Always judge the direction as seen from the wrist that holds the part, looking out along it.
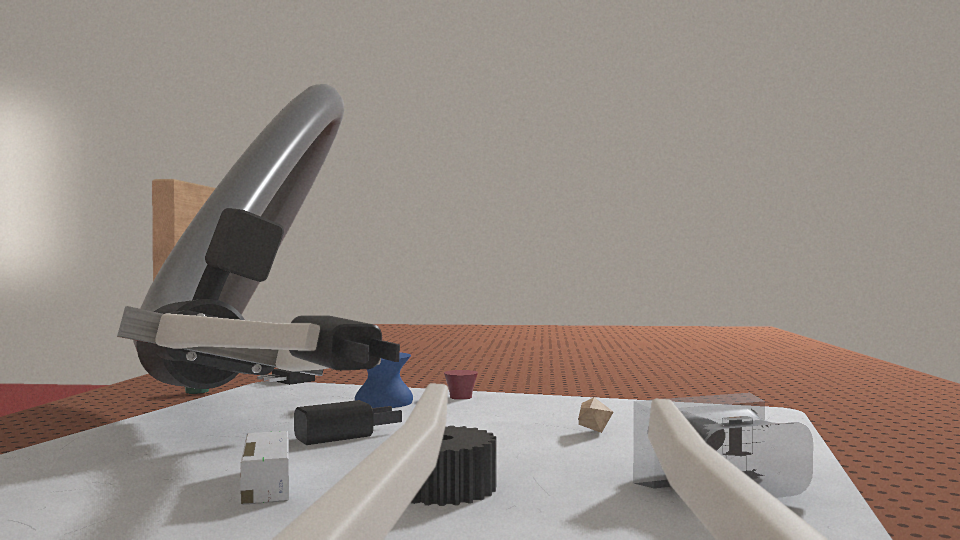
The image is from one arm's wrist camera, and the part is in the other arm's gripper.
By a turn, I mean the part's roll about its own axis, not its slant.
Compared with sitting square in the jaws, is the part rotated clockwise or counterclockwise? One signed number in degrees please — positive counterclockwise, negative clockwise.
-13
